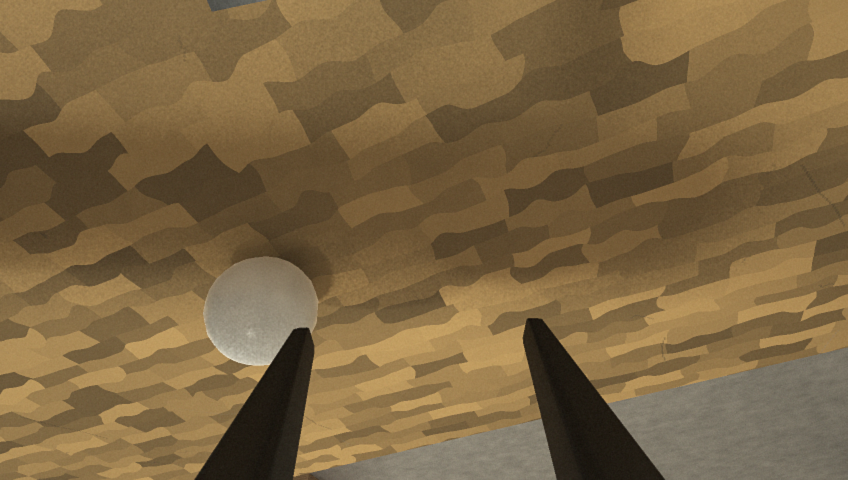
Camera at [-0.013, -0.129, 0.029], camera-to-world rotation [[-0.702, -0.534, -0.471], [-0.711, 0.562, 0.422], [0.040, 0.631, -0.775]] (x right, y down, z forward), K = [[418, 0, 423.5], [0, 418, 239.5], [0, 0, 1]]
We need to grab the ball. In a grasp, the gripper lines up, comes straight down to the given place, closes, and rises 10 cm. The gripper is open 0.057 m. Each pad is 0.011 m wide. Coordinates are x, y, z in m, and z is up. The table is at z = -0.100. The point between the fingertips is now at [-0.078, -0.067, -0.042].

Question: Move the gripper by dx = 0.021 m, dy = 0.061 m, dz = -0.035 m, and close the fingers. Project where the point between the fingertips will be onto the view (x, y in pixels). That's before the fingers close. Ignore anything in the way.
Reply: [260, 311]

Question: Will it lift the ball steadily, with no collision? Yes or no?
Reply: Yes
